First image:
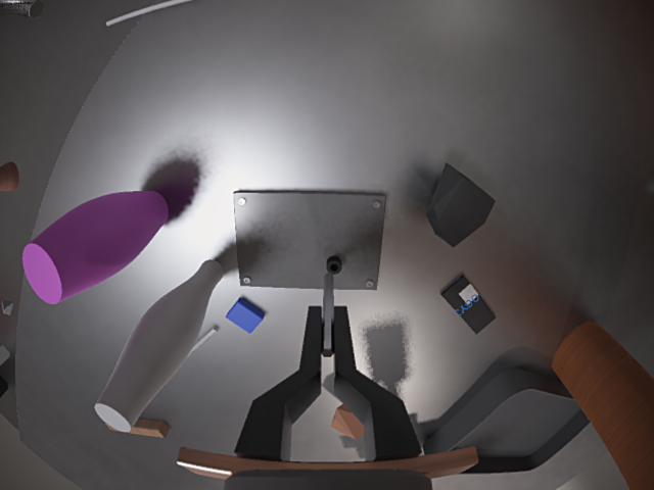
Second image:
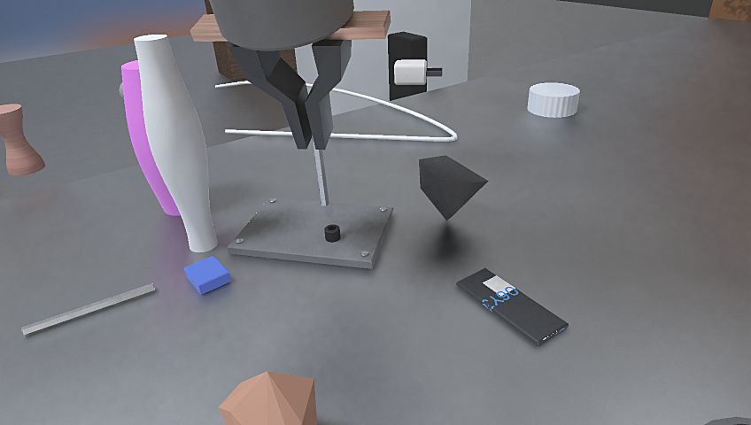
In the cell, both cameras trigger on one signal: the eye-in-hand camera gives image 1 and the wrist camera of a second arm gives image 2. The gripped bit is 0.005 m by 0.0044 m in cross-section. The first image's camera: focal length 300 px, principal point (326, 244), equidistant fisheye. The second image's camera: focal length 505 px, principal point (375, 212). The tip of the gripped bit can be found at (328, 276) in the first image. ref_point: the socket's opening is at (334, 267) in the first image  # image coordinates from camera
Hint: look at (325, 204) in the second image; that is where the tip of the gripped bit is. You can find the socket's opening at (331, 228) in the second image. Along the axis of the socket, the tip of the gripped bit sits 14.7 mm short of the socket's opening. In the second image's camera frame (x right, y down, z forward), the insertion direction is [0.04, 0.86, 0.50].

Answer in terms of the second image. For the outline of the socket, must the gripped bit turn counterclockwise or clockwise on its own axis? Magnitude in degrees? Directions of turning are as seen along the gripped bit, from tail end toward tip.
Hard to tell from this view: probably between 16.0° clockwise and 15.0° counterclockwise. A closer look or another angle would help.

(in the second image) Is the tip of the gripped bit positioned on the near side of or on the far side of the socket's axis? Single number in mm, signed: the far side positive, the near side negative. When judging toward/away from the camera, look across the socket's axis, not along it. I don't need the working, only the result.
+2.9

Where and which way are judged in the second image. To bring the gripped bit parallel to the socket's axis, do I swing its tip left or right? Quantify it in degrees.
Left, 1.4°

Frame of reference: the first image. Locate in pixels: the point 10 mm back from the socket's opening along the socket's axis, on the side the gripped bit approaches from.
(334, 275)

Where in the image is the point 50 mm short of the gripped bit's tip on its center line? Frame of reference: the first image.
(327, 334)

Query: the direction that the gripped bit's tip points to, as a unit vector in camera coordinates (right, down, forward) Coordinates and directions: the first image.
[0.01, -0.36, 0.93]

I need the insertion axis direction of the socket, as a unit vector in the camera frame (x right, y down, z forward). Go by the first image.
[-0.01, -0.35, 0.94]

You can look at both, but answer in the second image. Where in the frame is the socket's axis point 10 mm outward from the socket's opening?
(330, 213)

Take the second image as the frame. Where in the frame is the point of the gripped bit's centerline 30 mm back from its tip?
(318, 156)

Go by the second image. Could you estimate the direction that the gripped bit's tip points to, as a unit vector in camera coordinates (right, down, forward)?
[0.07, 0.86, 0.51]

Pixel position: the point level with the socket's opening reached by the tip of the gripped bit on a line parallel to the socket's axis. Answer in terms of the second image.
(327, 226)

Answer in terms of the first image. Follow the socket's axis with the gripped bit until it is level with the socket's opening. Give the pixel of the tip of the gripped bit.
(328, 264)

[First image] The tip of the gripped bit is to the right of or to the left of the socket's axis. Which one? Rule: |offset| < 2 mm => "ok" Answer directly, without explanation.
Left

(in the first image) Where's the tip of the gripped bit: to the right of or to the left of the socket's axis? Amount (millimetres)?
Left, 3.2 mm

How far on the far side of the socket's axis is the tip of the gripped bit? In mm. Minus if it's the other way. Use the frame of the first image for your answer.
-2.1

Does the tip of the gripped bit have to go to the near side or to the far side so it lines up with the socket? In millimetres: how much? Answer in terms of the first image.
Far side, 2.1 mm
